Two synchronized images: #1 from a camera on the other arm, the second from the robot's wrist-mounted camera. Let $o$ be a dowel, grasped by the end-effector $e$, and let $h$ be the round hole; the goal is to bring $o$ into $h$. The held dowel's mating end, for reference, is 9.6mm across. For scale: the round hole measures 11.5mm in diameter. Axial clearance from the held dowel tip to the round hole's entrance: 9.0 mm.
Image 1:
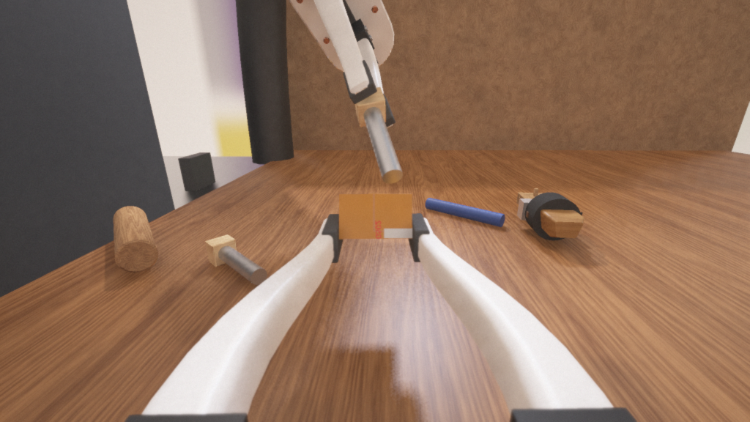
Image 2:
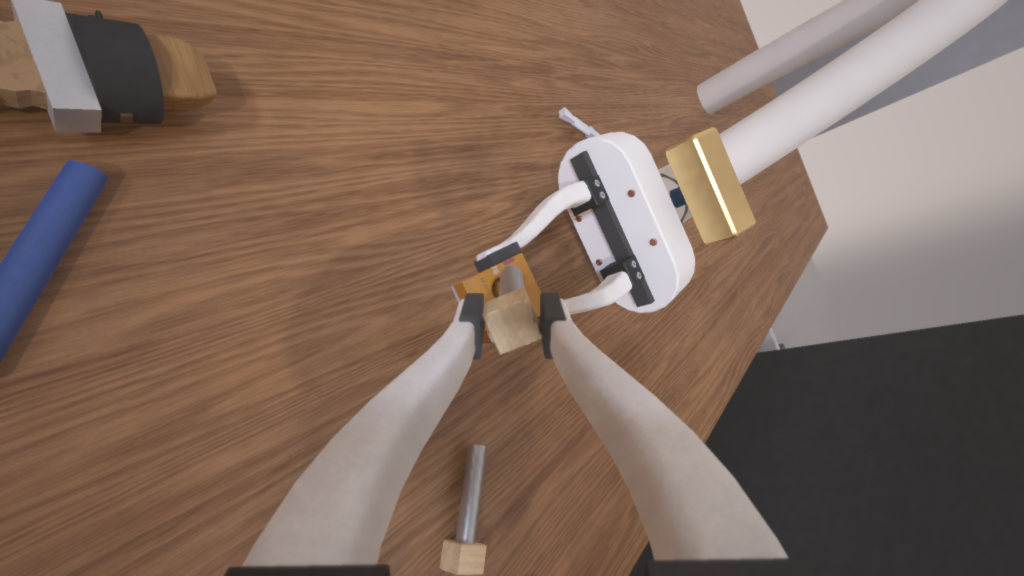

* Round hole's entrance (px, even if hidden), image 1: (383, 196)
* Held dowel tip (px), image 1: (392, 176)
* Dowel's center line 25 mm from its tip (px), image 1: (380, 138)
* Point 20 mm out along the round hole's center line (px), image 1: (383, 153)
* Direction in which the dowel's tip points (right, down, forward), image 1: [0.22, 0.81, -0.54]
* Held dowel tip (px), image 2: (511, 276)
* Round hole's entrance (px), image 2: (504, 288)
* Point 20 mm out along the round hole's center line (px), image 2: (523, 283)
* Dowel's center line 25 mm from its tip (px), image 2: (511, 295)
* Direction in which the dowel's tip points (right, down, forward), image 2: [-0.01, -0.32, 0.95]
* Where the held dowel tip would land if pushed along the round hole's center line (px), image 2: (503, 278)
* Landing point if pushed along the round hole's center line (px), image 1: (392, 196)

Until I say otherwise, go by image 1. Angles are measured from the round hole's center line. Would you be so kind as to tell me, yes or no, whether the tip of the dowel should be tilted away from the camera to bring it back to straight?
Yes

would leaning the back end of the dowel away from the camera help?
no

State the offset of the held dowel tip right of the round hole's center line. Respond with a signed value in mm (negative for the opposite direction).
+4.3

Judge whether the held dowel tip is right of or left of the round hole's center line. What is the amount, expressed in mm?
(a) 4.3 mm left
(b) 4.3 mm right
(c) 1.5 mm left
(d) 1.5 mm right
b

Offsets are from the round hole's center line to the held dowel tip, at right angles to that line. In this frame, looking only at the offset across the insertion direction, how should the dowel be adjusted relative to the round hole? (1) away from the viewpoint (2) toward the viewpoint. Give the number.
1

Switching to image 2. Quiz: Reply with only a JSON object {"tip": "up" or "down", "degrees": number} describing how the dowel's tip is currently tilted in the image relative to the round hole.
{"tip": "up", "degrees": 17}

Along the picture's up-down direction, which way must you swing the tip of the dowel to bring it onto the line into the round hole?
Downward
